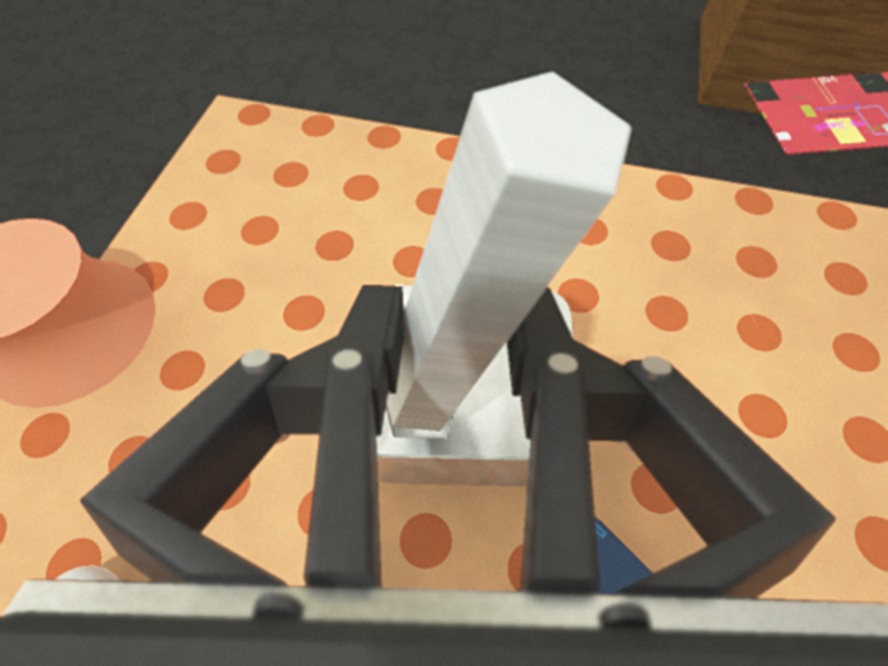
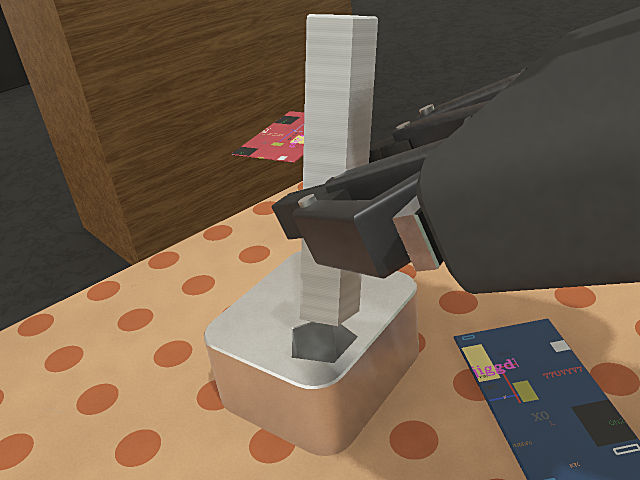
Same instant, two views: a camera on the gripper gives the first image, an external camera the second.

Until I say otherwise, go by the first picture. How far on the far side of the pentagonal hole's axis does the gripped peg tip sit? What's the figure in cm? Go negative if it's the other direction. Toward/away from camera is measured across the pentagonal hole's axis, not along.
-0.4
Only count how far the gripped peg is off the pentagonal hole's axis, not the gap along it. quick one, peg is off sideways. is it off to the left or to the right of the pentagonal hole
to the left
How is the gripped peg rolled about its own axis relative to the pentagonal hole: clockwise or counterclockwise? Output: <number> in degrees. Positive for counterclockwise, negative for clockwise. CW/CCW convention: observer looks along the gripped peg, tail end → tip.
0
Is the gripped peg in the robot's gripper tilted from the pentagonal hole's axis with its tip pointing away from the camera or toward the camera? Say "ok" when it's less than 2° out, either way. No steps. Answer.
away
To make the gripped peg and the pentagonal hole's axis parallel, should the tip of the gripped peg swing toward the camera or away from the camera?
toward
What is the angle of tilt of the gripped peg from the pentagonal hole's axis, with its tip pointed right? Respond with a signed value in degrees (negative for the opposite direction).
-13
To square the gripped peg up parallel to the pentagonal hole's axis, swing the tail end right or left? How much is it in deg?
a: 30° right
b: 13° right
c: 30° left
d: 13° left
d
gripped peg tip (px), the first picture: (418, 398)
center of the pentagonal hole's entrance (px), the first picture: (421, 403)
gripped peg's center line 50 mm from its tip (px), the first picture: (465, 307)
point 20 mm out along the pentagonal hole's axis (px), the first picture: (417, 376)
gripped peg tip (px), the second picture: (326, 311)
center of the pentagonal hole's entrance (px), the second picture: (321, 339)
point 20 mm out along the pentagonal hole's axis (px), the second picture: (314, 294)
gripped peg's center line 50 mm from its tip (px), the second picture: (332, 167)
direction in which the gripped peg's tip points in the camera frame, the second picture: [-0.03, 0.93, 0.37]
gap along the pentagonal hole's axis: 1.4 cm
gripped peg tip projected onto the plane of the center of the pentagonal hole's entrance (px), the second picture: (330, 343)
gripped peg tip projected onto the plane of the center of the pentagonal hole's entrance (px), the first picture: (420, 416)
